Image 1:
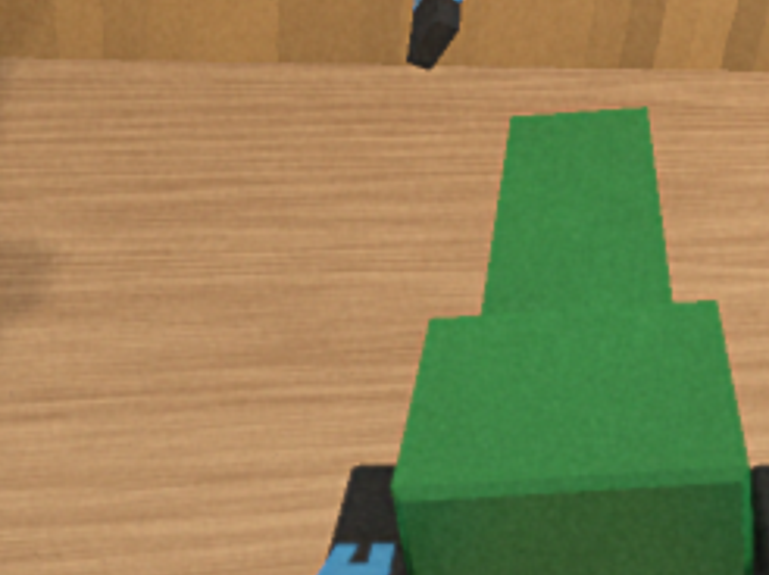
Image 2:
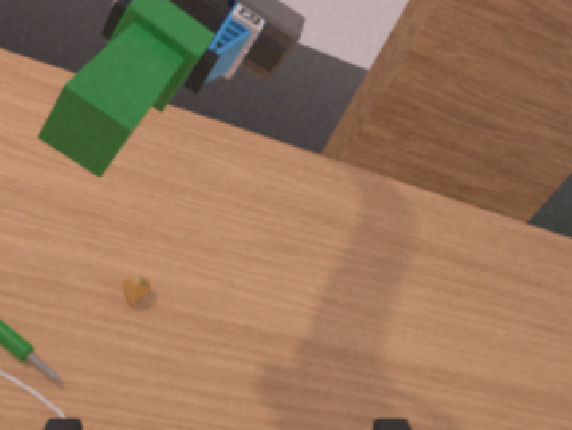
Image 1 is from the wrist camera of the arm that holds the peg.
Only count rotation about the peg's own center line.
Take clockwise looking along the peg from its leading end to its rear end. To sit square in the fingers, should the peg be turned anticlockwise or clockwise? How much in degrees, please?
Anticlockwise, 5 degrees

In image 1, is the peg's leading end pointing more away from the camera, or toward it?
Away

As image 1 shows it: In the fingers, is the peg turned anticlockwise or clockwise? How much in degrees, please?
Anticlockwise, 5 degrees
